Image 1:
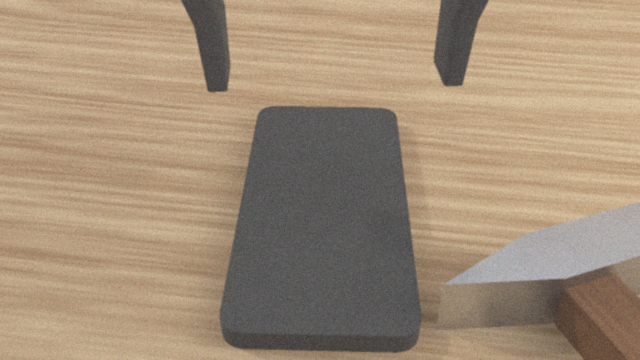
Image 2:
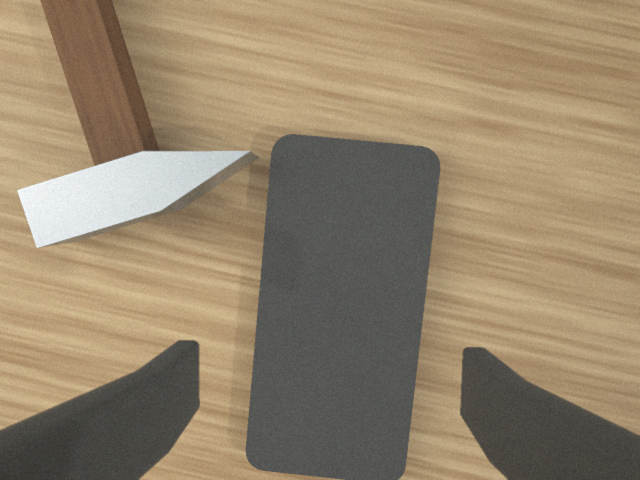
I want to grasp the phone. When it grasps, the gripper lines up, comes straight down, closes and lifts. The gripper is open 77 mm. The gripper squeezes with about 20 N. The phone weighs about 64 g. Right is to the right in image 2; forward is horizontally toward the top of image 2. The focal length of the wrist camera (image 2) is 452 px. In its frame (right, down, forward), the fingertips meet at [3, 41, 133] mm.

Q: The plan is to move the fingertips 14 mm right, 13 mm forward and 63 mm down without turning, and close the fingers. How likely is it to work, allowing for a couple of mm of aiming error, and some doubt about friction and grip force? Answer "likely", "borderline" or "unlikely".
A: unlikely
